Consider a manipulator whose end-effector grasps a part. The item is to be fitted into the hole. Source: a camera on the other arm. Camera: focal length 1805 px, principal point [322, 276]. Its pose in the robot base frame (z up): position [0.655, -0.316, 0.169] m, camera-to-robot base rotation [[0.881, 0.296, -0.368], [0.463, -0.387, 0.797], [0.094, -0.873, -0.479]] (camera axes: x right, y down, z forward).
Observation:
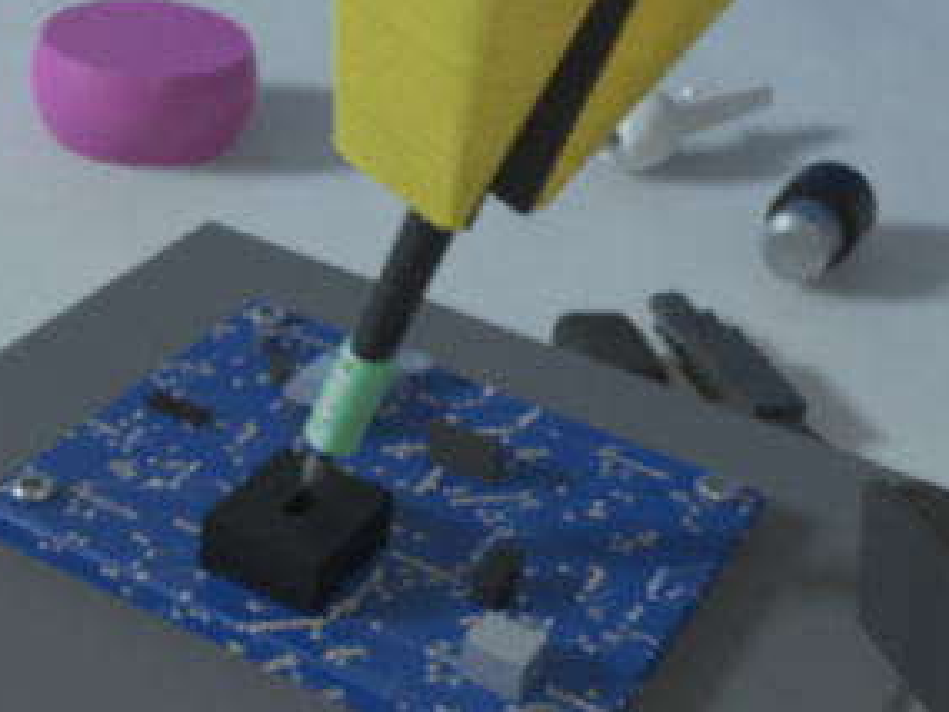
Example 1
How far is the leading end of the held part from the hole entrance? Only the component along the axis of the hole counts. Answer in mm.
2.0 mm
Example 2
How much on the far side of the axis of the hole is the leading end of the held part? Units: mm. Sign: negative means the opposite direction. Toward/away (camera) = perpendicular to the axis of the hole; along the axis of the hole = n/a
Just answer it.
2.2
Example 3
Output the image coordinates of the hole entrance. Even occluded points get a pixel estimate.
[300, 503]
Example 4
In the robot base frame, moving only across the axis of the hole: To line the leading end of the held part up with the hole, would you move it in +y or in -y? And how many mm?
-y, 2.4 mm
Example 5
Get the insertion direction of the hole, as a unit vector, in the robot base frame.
[0.00, 0.00, -1.00]
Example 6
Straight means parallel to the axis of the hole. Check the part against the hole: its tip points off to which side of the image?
Left
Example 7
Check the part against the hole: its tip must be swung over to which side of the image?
Right
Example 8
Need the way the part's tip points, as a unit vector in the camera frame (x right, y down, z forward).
[-0.36, 0.82, 0.44]
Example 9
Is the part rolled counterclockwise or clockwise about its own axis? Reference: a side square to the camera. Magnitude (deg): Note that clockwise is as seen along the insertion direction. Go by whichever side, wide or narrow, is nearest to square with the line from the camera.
Unclear from this view: probably between 39.0° clockwise and 5.0° clockwise. A closer look or another angle would help.
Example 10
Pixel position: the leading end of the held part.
[311, 480]
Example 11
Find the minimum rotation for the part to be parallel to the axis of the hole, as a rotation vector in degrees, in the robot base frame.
[8, -14, 0]
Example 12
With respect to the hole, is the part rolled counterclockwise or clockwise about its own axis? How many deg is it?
Can't tell exactly from this view: probably between 7.0° clockwise and 26.0° counterclockwise. A closer look or another angle would help.
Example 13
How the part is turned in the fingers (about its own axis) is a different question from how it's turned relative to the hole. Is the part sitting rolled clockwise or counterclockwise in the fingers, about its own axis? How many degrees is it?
Can't tell exactly from this view: somewhere between 5.0° counterclockwise and 38.0° counterclockwise. I'd look again from closer, or from another side.
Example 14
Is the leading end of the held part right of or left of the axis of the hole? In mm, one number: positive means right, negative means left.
1.0
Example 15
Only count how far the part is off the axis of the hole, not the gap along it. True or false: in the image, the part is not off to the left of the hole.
True
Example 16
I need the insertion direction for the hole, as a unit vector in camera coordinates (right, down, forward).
[-0.09, 0.87, 0.48]
